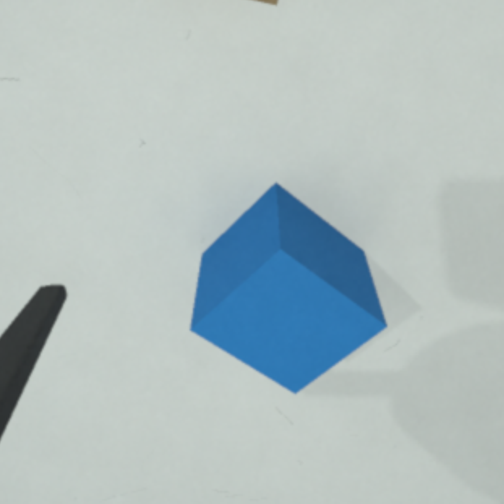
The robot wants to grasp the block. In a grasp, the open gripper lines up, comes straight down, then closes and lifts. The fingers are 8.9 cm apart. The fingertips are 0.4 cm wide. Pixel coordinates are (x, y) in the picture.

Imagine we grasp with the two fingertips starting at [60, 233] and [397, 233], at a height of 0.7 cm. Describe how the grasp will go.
A finger catches its edge, and pushes it aside.
